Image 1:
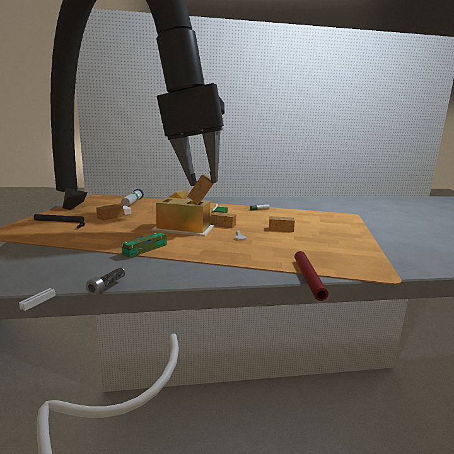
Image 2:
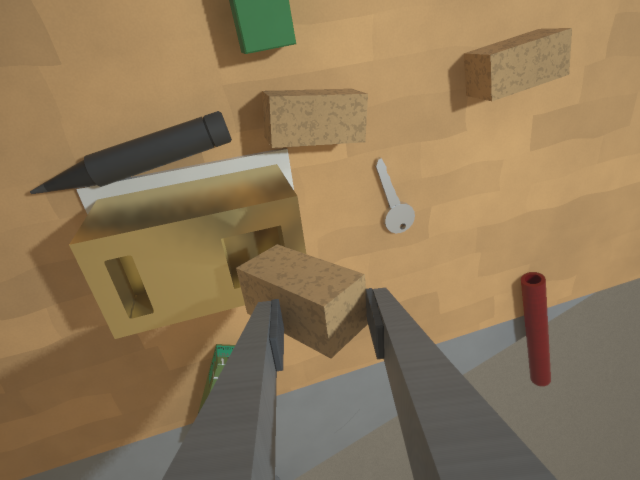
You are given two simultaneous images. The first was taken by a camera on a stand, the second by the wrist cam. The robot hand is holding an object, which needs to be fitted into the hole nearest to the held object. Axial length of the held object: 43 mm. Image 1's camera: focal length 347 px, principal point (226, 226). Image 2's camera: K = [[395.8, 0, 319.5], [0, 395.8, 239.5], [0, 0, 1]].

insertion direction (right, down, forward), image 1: [-0.03, 0.96, 0.29]
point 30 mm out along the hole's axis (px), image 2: (268, 299)
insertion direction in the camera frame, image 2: [-0.27, -0.44, 0.86]
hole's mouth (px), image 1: (195, 202)
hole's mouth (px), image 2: (257, 257)
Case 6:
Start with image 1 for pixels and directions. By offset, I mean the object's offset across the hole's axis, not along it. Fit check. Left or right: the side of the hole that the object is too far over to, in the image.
Left
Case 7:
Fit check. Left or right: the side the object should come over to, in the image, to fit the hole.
Right
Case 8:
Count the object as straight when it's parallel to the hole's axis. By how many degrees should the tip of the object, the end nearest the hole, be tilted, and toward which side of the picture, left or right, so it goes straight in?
32° to the right
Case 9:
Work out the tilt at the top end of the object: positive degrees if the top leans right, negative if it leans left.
+32°
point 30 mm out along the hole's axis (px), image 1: (195, 185)
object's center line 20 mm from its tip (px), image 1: (200, 189)
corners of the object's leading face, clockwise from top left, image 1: (187, 196), (191, 194), (201, 201), (197, 204)
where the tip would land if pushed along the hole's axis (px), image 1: (194, 203)
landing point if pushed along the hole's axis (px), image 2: (259, 269)
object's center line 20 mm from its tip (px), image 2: (297, 294)
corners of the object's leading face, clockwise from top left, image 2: (235, 267), (277, 244), (285, 287), (247, 313)
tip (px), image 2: (262, 278)
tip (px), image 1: (194, 199)
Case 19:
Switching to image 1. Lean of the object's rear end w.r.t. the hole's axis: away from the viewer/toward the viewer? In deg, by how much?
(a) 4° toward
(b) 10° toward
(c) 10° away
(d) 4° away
b
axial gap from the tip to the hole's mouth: 8 mm
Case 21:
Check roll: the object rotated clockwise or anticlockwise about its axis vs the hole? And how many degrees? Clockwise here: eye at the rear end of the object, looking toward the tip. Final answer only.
clockwise, 1°
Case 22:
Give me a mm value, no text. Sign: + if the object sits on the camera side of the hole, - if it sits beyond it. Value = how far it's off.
5
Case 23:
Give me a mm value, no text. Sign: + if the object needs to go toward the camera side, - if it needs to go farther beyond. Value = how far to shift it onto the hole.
-5
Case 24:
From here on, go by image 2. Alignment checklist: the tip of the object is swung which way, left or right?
left
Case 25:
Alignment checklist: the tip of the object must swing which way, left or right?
right
